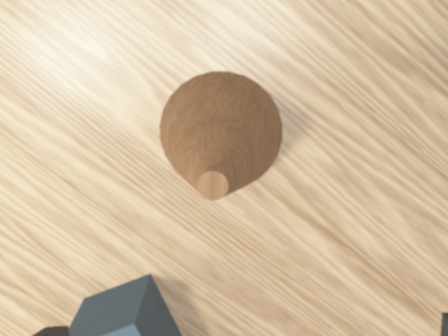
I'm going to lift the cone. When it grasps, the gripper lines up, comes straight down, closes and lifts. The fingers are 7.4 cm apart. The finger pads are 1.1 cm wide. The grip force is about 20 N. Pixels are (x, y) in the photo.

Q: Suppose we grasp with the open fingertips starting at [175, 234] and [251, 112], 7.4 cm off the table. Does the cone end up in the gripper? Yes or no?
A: Yes
